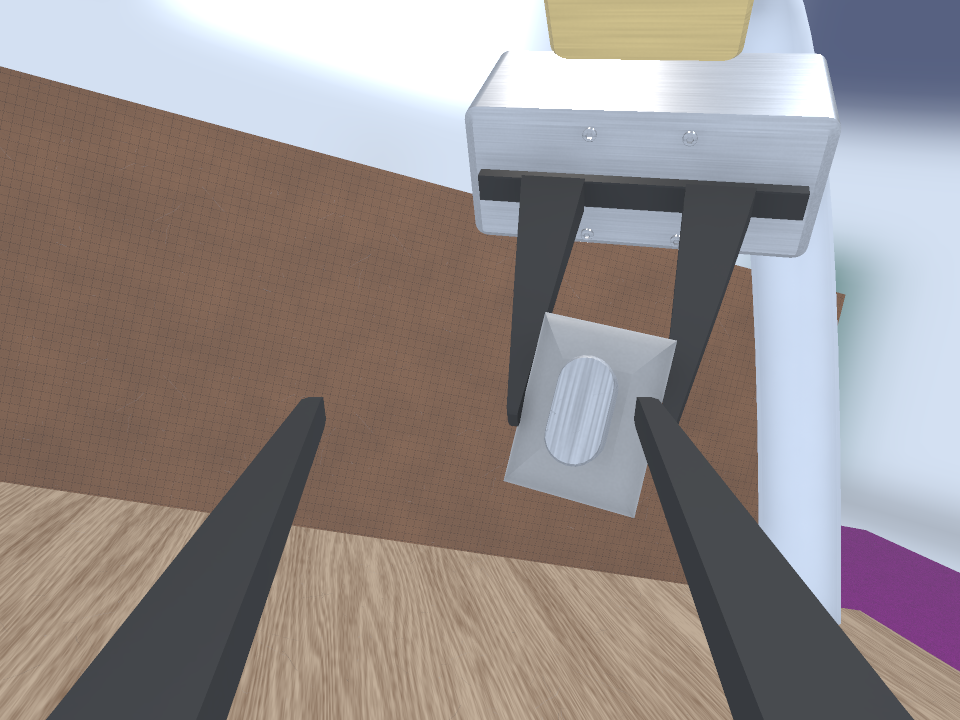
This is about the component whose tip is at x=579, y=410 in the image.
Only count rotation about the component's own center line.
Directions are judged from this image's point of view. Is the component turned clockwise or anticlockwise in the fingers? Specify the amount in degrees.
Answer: clockwise, 6°

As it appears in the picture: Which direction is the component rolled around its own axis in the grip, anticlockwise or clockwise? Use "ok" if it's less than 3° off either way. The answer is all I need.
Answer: clockwise

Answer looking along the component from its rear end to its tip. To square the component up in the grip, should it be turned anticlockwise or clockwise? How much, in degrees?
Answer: clockwise, 6°

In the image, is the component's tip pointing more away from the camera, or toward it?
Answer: toward
